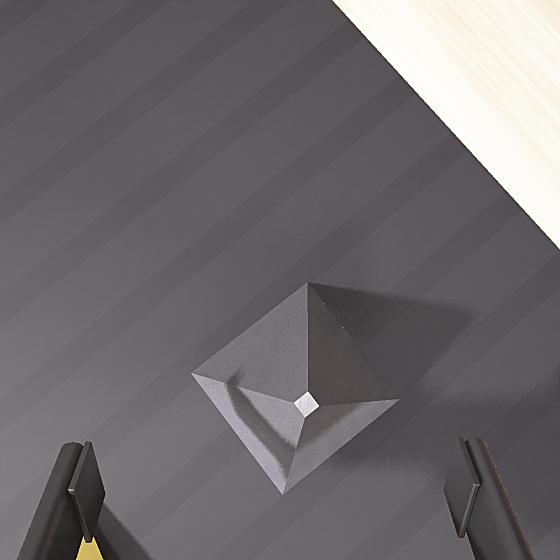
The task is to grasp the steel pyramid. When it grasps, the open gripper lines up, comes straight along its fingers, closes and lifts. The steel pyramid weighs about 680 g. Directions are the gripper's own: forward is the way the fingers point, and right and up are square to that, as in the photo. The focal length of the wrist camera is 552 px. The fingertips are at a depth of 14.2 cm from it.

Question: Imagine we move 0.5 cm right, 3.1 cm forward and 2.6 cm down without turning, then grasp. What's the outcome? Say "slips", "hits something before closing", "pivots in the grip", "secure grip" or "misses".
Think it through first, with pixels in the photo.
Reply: Open fingertips: [151, 441] and [424, 437]
Their height above the table: 2.9 cm
Way in: clear.
The fingers overlap it by 1.4 cm from their tips.
They meet a corner or a slope.
That's too steep for friction to hold.
Answer: slips

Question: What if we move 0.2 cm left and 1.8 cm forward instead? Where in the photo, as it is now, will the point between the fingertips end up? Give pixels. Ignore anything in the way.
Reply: [269, 414]

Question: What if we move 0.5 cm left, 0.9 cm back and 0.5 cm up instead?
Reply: [254, 485]
